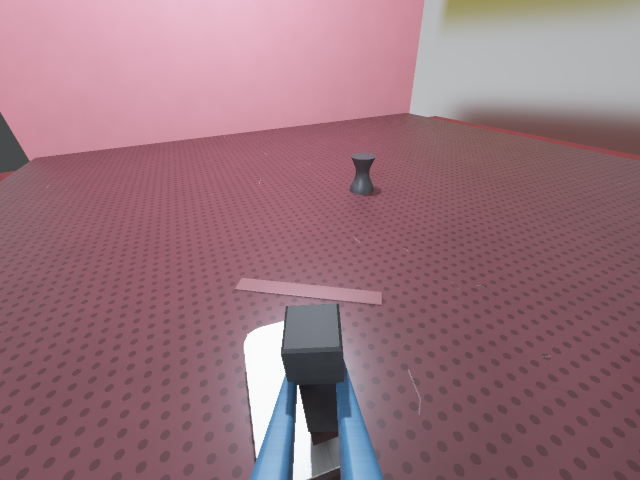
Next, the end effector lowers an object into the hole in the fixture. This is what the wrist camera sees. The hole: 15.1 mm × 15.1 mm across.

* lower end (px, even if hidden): (323, 415)
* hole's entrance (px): (323, 423)
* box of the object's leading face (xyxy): [309, 401, 337, 431]
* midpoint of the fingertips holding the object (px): (316, 353)
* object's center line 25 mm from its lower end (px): (319, 389)
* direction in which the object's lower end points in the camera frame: [0.07, 0.81, 0.59]
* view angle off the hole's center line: 24°
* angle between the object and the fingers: 85°
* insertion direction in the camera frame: [0.03, 0.83, 0.55]
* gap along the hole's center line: 7.8 mm
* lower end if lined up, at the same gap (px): (323, 415)
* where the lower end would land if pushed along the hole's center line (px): (323, 423)
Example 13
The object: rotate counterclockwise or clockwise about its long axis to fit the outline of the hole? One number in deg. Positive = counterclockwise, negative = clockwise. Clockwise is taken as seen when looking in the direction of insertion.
18
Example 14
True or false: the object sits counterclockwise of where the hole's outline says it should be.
False.
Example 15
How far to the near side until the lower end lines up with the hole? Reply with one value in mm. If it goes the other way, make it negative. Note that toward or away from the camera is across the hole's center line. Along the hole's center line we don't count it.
0.1
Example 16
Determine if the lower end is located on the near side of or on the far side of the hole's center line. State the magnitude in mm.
far side, 0.1 mm
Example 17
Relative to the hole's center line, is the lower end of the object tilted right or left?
right
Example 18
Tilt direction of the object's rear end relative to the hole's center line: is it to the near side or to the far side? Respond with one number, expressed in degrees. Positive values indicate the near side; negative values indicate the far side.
2
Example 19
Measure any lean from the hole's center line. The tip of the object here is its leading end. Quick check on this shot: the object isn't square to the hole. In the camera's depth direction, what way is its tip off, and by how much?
Away from the camera, 2°
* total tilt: 3°
